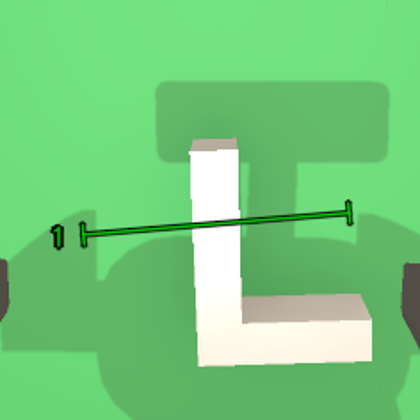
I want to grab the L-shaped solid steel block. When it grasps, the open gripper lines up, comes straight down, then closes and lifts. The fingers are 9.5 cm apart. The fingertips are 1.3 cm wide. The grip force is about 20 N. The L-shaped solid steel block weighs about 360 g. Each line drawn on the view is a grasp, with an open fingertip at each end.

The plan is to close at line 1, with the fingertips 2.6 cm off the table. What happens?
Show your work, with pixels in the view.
Open fingertips: (83, 234) and (349, 212)
Way in: clear.
Between the pads: nothing. They close 0.5 cm short of it.
Answer: The fingers miss it, and close on air.
